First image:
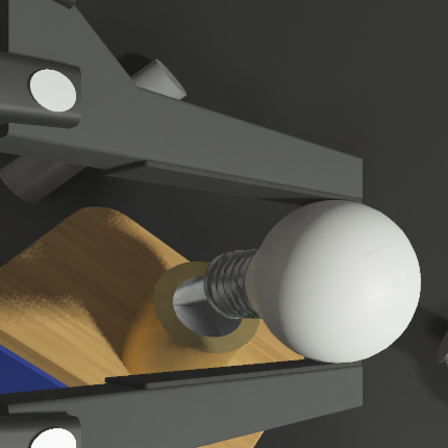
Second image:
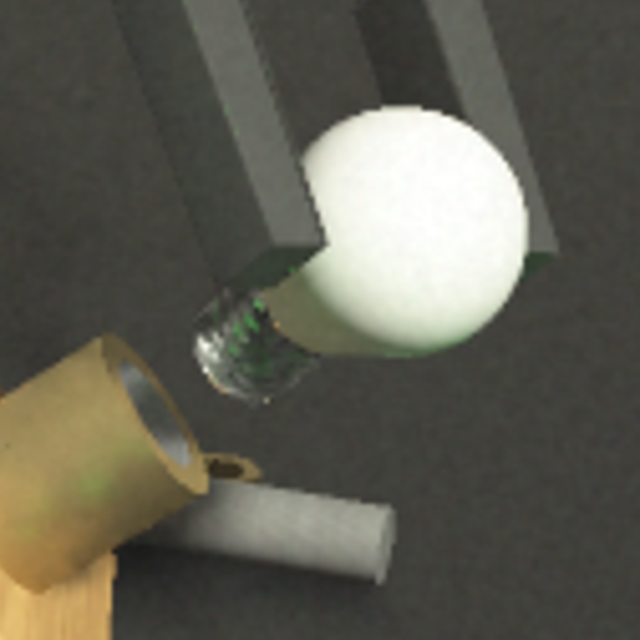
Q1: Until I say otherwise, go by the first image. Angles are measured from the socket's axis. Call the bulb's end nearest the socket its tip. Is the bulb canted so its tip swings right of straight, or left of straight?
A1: Left
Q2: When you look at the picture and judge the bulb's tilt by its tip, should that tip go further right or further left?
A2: The tip should go further right.
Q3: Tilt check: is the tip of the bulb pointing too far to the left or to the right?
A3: left
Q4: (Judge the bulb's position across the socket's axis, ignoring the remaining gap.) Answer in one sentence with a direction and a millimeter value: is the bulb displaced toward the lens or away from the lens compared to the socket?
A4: It is displaced 1.1 mm toward the lens.
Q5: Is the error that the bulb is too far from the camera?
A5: No
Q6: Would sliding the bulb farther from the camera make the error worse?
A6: No
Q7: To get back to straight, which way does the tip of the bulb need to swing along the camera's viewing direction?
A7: Toward the camera
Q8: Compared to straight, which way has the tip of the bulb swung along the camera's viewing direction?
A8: Away from the camera
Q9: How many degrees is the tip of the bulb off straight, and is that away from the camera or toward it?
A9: 15°, away from the camera
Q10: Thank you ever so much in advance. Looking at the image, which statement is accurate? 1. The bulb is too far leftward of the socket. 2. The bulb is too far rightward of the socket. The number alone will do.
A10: 2
